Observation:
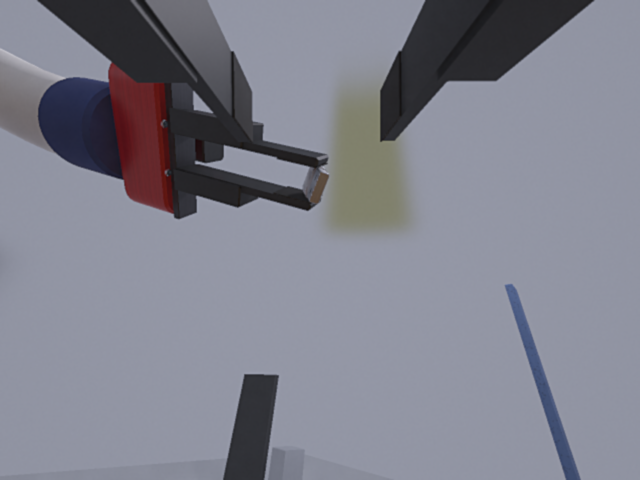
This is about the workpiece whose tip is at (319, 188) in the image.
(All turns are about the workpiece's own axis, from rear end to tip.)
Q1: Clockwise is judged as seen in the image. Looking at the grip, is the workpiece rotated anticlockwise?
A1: No
